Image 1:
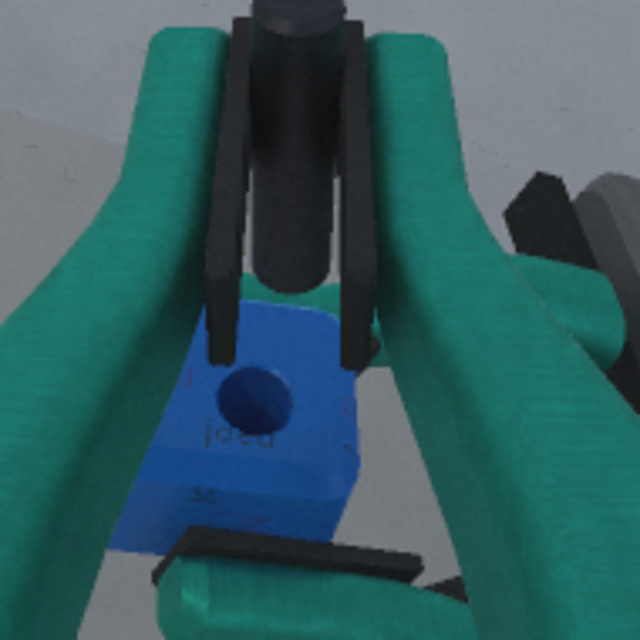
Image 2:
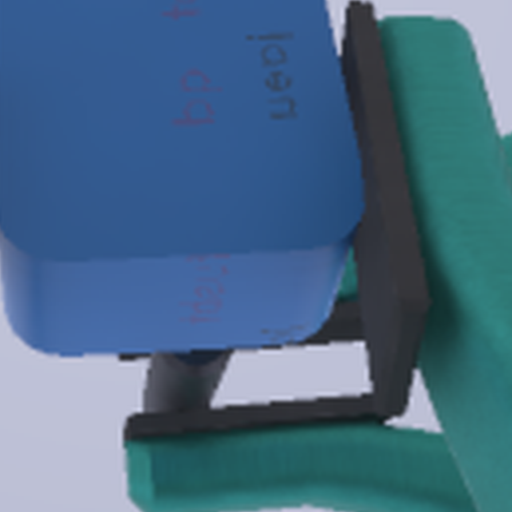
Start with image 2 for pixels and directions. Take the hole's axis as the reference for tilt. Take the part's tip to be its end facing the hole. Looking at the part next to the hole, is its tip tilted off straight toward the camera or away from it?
Its tip is tilted off toward the camera.

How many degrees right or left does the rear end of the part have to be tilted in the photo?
2° right.

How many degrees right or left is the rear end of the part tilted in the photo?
2° left.

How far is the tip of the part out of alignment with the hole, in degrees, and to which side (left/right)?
2 degrees, right

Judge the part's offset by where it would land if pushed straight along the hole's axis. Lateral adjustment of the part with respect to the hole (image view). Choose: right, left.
Left

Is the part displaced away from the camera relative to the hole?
Yes

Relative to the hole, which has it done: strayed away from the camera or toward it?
away

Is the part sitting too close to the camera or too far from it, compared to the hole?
Too far
